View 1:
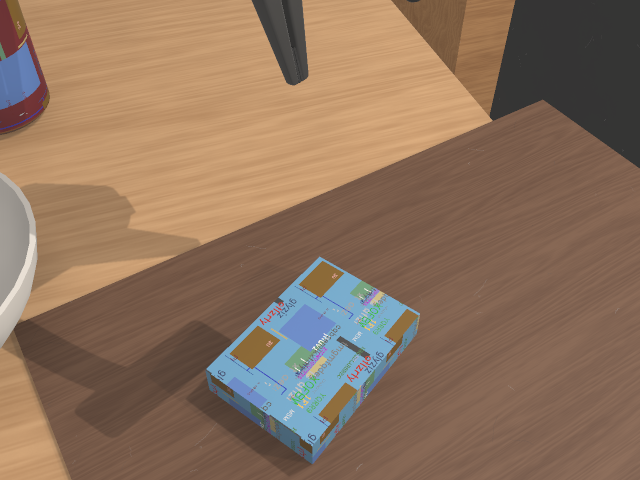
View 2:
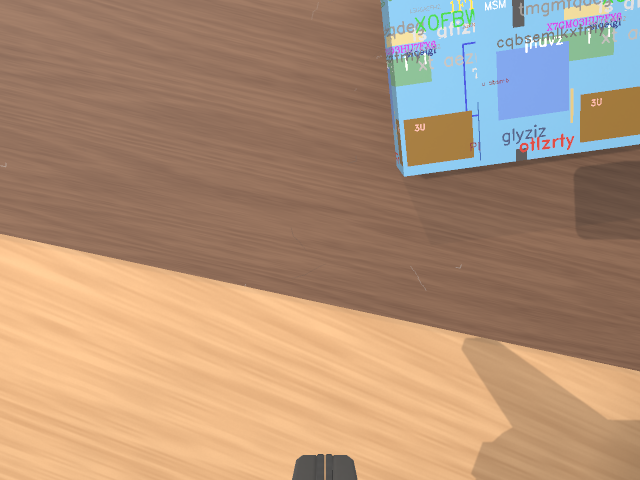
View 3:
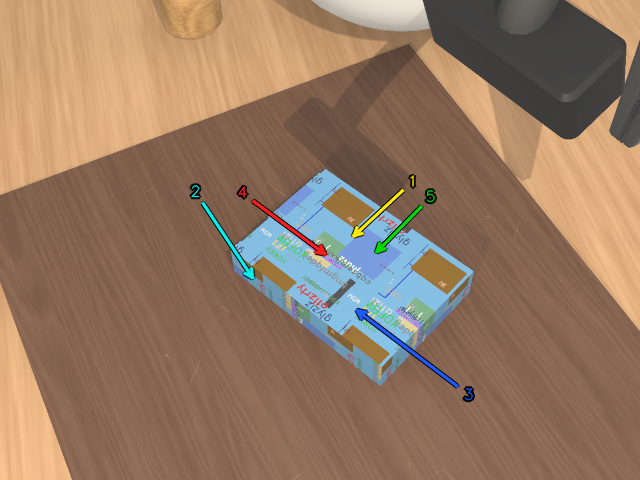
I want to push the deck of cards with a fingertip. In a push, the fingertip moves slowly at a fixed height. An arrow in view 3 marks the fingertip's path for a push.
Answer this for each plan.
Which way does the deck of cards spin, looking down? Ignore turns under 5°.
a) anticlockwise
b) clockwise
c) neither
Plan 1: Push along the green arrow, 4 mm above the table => c
